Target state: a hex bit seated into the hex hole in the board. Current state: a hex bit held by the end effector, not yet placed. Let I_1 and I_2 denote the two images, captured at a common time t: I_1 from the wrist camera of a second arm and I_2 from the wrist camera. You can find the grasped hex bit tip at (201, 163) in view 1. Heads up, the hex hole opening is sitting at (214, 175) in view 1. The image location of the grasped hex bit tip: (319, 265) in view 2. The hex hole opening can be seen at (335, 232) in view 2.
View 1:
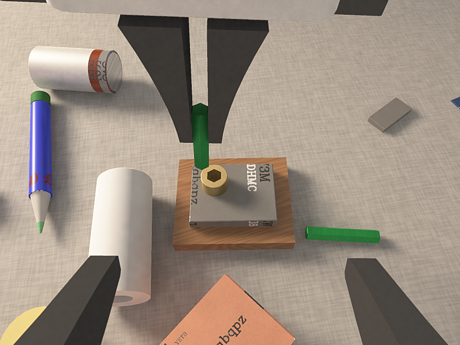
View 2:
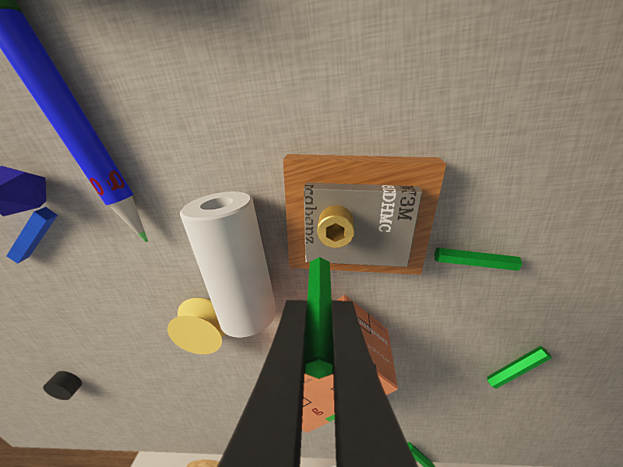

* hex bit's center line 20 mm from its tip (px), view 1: (201, 141)
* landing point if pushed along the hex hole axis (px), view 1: (204, 181)
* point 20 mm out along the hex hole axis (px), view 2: (333, 258)
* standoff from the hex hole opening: 19.1 mm
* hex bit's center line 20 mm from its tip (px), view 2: (319, 302)
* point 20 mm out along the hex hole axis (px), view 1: (211, 156)

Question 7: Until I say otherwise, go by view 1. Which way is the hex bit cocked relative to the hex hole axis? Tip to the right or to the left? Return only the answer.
left

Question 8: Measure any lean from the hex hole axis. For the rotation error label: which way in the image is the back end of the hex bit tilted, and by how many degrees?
Right, 4.2°
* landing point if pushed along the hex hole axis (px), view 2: (323, 240)
